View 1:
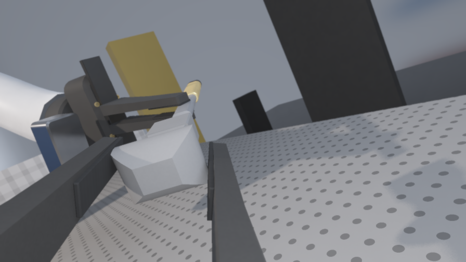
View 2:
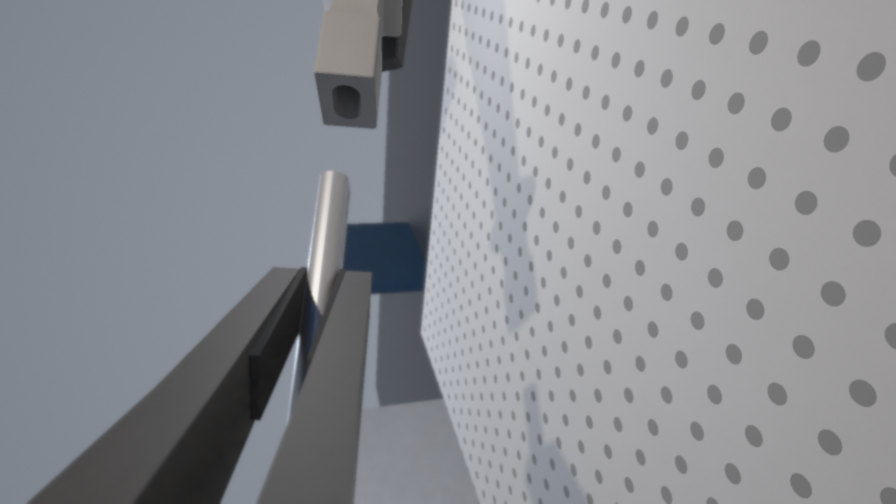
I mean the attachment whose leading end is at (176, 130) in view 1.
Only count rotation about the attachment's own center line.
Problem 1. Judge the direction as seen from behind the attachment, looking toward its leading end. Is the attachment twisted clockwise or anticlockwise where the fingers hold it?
Anticlockwise
